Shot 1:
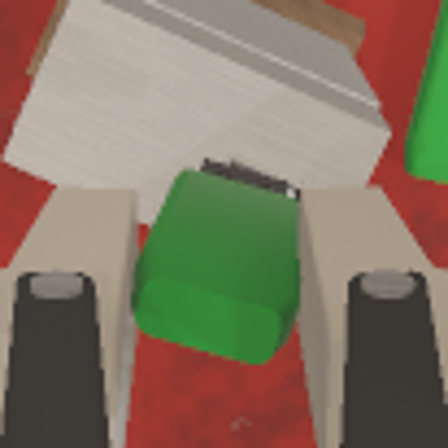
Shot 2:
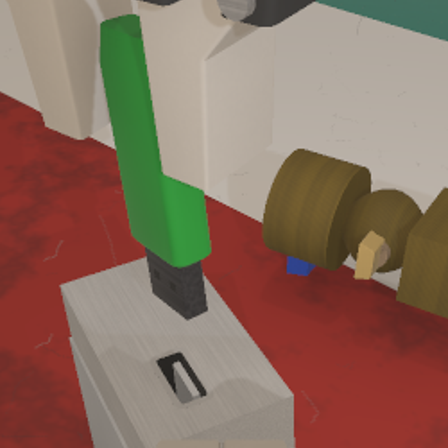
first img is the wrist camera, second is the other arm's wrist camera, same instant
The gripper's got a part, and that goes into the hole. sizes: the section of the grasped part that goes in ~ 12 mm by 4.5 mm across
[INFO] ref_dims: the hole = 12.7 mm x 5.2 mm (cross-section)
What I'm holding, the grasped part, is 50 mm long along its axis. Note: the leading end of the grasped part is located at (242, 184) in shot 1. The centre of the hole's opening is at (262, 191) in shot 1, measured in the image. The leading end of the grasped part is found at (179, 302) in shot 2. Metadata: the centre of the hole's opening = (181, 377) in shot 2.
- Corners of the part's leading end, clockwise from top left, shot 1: (204, 157), (288, 181), (279, 211), (195, 188)
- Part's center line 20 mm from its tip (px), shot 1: (231, 229)
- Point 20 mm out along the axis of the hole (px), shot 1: (271, 241)
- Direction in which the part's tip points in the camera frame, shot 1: [0.10, -0.10, 0.99]
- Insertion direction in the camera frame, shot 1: [-0.01, -0.15, 0.99]
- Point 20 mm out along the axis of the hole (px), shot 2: (170, 293)
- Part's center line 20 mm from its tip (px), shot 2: (164, 203)
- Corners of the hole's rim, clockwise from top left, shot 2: (155, 360), (180, 351), (208, 394), (181, 405)
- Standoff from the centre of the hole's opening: 12.4 mm
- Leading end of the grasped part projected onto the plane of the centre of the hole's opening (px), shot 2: (185, 352)
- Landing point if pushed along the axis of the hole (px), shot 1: (238, 157)
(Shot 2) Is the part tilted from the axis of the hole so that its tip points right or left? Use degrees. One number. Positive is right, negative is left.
2
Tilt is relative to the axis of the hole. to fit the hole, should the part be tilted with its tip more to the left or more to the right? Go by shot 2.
left
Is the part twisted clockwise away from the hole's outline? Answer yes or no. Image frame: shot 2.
No
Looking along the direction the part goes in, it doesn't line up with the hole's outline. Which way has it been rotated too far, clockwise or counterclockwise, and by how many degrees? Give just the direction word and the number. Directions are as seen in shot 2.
counterclockwise 10
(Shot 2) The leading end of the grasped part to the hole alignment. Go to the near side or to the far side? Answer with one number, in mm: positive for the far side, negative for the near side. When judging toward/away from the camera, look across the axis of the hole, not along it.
-6.3
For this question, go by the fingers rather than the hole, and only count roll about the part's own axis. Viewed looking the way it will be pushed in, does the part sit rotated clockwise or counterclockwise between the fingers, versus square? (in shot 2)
clockwise
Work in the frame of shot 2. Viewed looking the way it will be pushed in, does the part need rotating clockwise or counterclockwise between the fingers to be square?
counterclockwise
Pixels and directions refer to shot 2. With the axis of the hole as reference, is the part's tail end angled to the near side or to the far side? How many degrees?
7 deg to the far side
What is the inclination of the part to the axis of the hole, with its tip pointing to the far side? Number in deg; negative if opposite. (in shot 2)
-7
